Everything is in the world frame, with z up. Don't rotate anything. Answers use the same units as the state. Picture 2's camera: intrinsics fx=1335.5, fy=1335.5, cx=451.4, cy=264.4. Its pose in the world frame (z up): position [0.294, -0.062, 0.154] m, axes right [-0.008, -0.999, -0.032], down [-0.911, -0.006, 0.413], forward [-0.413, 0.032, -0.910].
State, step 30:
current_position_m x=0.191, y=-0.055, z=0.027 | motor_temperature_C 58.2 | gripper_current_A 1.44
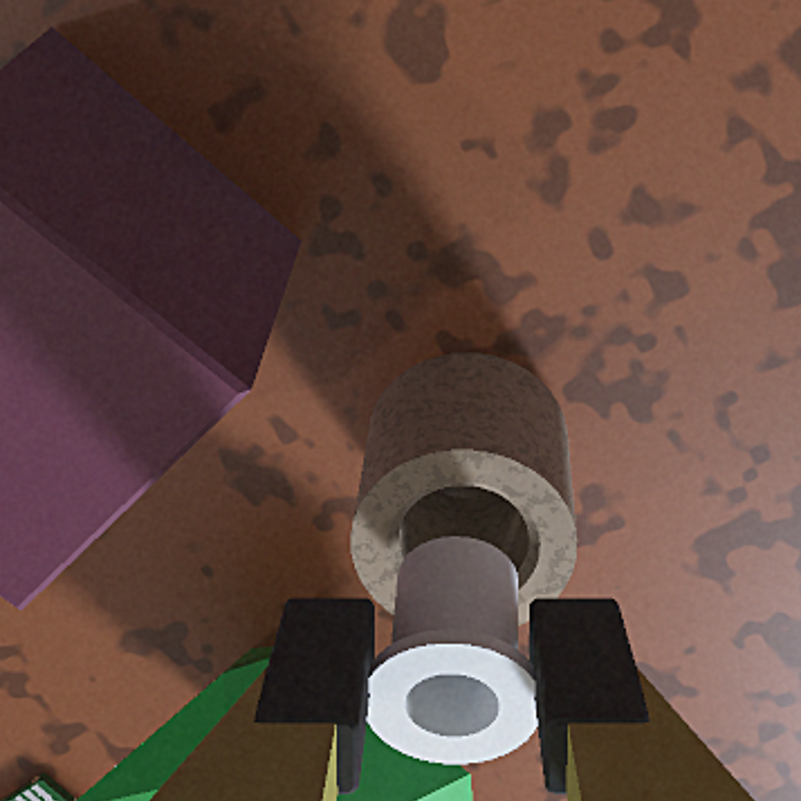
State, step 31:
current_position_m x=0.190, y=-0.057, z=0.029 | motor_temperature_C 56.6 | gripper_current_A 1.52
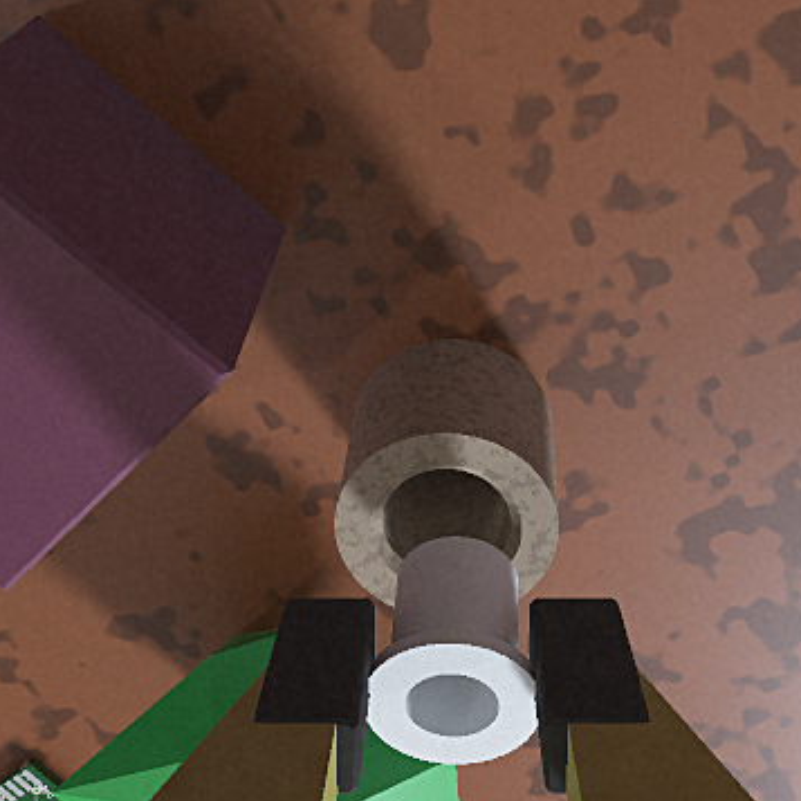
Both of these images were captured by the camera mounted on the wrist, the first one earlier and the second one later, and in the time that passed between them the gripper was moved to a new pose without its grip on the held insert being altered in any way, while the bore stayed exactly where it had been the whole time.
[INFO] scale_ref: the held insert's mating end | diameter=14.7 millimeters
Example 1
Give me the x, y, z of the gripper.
x=0.190, y=-0.057, z=0.029
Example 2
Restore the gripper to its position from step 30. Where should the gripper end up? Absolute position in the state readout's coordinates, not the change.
x=0.191, y=-0.055, z=0.027
